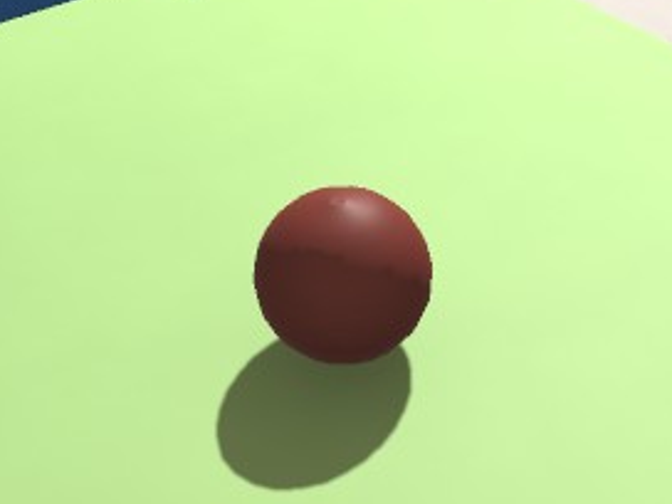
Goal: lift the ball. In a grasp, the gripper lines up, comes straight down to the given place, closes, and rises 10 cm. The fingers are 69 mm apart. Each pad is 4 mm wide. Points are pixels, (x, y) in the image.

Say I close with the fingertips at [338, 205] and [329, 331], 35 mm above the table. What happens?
It's held firmly, and lifts cleanly.
